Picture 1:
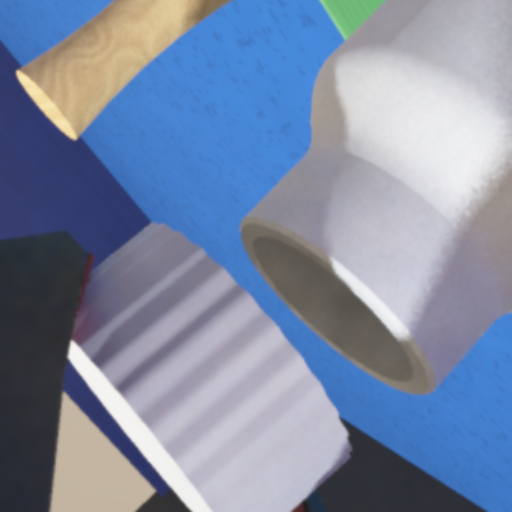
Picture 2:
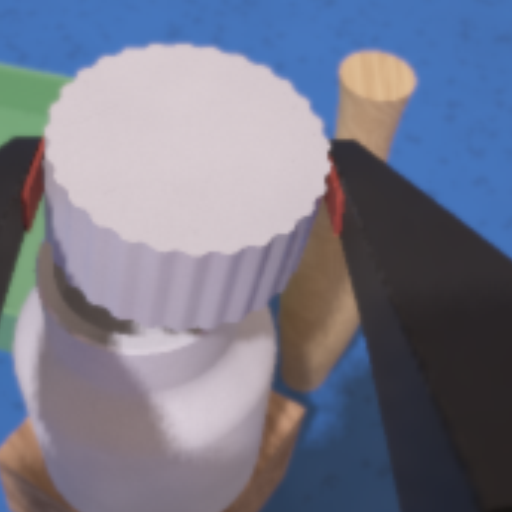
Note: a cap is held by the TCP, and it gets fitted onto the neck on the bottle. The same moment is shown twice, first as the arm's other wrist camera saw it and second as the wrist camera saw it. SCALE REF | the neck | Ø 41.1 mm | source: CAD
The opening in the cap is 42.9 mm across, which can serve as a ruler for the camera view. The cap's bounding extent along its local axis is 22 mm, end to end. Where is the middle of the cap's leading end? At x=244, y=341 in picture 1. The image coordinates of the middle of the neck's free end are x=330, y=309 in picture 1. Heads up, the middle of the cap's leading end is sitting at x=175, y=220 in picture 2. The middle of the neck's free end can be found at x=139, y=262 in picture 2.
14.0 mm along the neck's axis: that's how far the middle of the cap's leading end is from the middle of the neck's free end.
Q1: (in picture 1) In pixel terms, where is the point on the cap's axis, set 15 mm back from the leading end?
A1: x=172, y=401

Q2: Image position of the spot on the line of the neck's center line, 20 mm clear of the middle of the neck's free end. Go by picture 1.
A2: x=247, y=399

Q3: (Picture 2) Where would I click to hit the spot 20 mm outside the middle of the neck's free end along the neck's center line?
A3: x=135, y=199

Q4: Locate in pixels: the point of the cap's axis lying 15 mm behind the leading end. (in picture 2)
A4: x=184, y=167

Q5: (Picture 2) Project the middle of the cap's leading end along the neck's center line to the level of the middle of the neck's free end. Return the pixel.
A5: x=175, y=263

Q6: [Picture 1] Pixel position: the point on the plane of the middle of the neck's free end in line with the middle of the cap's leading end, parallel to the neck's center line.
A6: x=302, y=279

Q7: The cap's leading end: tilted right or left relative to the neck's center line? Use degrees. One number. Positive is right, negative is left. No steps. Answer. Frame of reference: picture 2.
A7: -7

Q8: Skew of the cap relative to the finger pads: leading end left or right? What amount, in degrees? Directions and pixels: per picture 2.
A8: 7 deg left

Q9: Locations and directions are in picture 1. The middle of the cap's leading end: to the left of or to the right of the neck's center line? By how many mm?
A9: 6.6 mm left

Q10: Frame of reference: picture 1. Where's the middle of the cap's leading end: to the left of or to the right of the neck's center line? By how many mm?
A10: 6.6 mm left
